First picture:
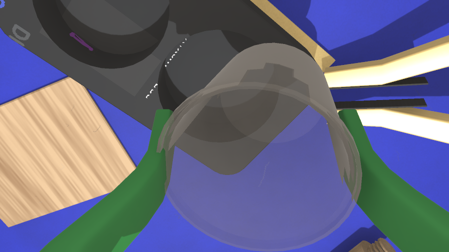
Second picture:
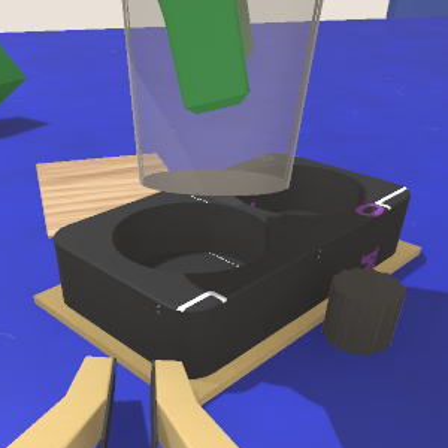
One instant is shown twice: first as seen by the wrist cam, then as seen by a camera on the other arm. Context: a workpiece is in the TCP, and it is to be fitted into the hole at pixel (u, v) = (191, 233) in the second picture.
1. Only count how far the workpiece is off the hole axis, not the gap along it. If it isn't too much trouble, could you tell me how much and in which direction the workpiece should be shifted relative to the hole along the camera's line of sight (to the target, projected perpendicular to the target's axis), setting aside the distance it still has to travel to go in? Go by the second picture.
21 mm away from the camera
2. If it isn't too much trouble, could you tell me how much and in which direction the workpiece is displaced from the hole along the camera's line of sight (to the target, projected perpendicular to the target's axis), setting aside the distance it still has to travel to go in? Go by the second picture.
21 mm toward the camera
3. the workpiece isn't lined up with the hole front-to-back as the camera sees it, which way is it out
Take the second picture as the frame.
forward, toward the camera
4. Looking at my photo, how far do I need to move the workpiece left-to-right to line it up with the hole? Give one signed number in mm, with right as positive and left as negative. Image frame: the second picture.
-6 mm
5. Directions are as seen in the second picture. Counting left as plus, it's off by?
-6 mm
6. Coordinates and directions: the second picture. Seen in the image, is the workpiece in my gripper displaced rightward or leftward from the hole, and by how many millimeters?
Rightward, 6 mm
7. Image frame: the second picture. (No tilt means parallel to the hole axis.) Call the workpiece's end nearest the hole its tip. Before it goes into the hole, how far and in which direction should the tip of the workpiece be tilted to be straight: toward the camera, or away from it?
12° away from the camera
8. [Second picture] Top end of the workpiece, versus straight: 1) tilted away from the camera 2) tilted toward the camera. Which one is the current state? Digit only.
1
